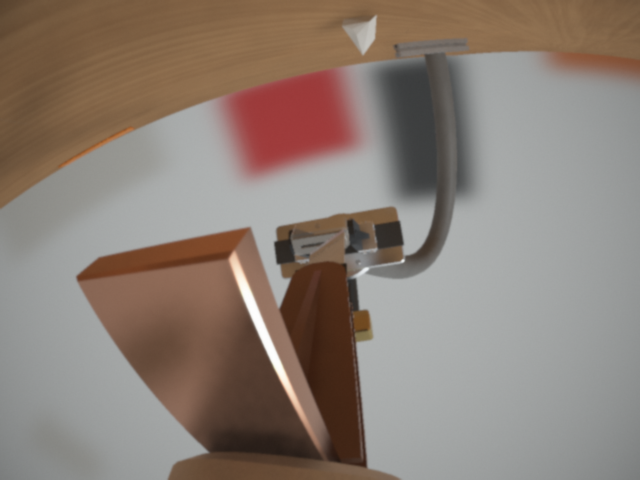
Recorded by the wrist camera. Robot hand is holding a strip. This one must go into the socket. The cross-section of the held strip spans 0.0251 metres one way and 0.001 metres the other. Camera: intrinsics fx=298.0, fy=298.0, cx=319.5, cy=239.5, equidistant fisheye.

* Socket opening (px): [319, 244]
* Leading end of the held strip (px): [327, 241]
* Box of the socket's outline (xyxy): [300, 239, 338, 248]
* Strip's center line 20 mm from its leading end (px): [325, 258]
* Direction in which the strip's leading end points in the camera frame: [0.07, -0.44, 0.90]
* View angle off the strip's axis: 26°
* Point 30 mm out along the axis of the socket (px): [315, 267]
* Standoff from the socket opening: 22 mm
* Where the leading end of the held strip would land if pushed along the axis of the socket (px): [329, 226]

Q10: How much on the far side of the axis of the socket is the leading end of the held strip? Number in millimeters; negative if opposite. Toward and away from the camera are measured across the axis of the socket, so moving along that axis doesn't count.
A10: -14

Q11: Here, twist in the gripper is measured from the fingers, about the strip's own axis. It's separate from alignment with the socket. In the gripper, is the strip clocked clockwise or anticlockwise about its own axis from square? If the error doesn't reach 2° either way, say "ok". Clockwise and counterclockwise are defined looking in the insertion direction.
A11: Anticlockwise

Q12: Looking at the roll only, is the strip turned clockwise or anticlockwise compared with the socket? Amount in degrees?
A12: Anticlockwise, 28°

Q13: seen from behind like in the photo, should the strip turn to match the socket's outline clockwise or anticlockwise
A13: clockwise
